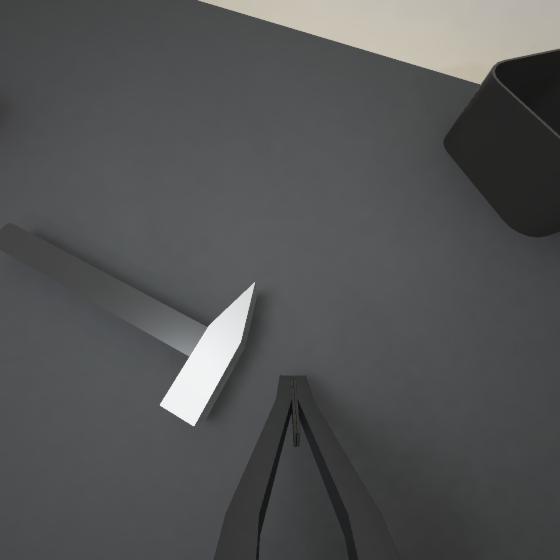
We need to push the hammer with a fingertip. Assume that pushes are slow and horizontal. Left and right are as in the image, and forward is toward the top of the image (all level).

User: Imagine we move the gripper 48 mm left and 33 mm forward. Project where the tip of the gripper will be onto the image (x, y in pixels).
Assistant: (223, 330)

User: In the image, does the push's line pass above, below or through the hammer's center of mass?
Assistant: Above it

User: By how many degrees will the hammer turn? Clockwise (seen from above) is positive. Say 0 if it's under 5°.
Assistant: -17

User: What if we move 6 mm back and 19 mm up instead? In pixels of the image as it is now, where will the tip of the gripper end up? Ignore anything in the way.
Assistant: (295, 392)
